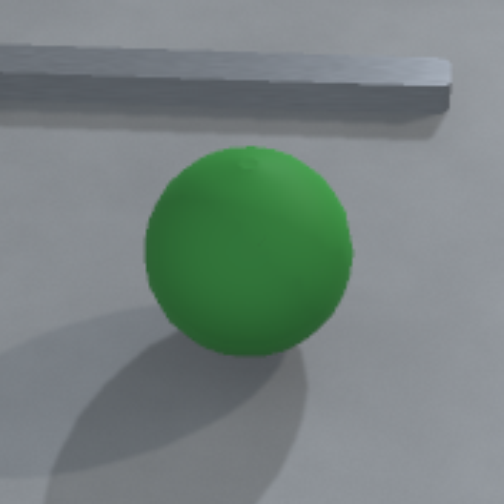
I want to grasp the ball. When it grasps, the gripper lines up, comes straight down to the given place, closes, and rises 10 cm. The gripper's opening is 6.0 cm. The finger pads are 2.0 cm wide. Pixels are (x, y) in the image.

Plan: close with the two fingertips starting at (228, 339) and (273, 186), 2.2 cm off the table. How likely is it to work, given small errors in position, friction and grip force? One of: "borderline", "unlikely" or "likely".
likely
